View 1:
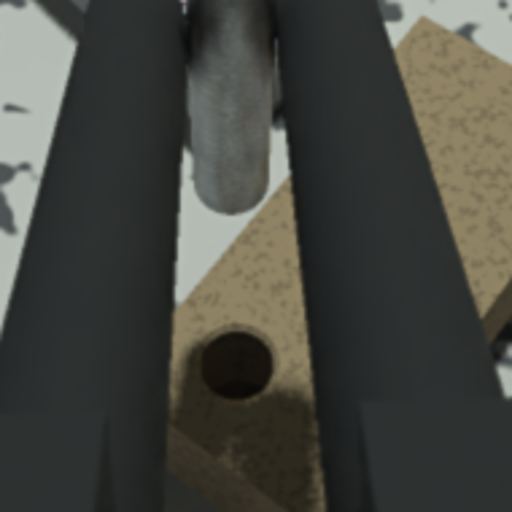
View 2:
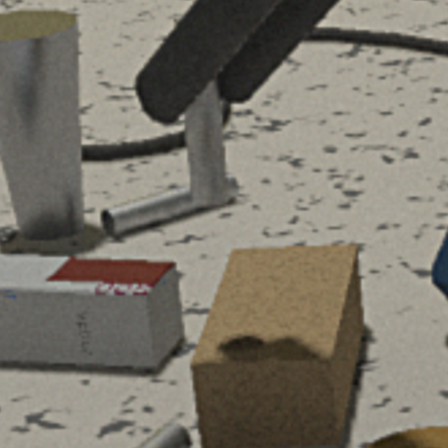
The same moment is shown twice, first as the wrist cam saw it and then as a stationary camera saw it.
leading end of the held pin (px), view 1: [231, 181]
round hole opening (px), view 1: [236, 363]
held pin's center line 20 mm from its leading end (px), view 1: [231, 83]
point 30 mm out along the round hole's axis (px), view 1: [230, 256]
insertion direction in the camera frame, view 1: [0.08, 0.54, 0.84]
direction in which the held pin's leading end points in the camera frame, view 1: [0.05, 0.54, 0.84]
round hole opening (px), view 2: [243, 341]
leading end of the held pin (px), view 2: [210, 200]
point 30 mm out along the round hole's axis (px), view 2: [229, 216]
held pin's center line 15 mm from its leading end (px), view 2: [204, 135]
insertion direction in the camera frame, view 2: [0.04, 0.89, 0.45]
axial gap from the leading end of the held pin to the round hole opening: 31.4 mm
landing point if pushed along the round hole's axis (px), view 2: [225, 330]
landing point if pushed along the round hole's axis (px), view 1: [237, 301]
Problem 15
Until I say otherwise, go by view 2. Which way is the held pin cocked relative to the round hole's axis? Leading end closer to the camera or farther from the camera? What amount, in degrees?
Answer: 1° closer
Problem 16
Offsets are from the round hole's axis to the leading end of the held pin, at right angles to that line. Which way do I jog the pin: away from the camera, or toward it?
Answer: toward
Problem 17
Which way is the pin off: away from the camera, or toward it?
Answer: away
